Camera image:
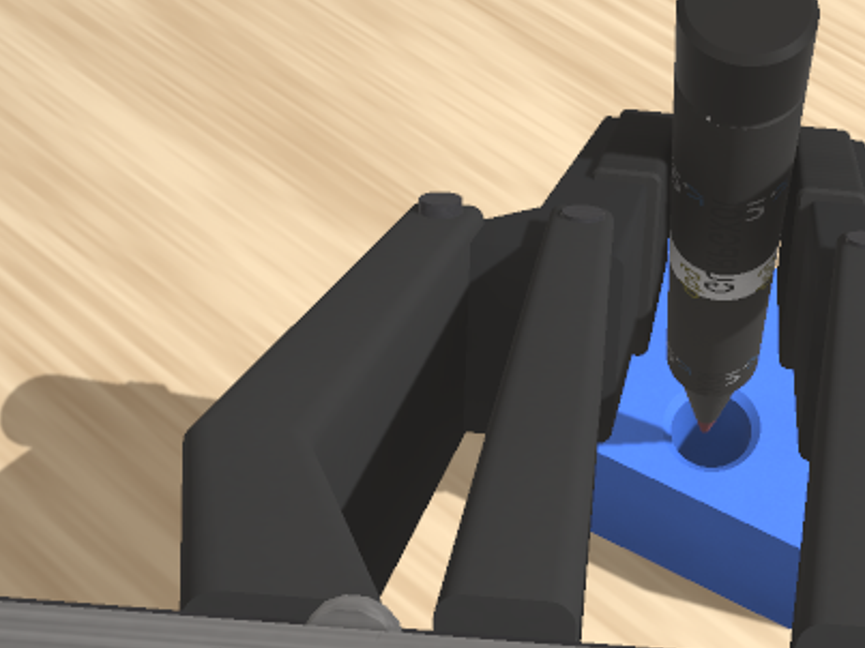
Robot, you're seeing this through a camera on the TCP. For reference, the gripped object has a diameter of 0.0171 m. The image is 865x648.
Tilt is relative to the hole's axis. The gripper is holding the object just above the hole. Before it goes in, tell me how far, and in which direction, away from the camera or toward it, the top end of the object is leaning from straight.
6 degrees, toward the camera
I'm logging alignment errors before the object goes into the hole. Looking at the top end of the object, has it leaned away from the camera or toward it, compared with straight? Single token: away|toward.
toward
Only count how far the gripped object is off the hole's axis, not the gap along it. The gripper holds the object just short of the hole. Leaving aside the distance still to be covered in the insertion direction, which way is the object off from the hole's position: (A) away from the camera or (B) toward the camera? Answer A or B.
B
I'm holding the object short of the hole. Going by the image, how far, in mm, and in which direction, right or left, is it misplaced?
1 mm, left
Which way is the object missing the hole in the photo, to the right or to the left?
It's missing it to the left.
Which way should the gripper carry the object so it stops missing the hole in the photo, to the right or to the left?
It should carry it to the right.
